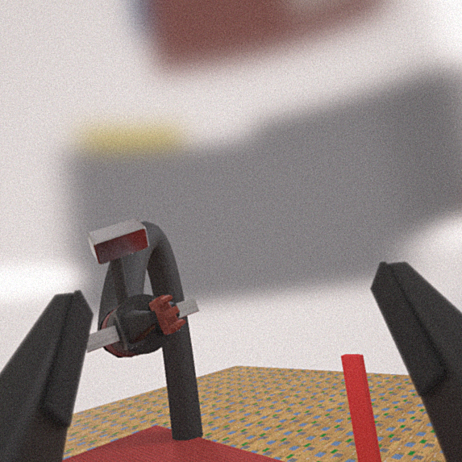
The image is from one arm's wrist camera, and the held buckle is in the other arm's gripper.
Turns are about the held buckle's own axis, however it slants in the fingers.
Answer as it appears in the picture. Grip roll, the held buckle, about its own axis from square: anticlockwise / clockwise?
Anticlockwise
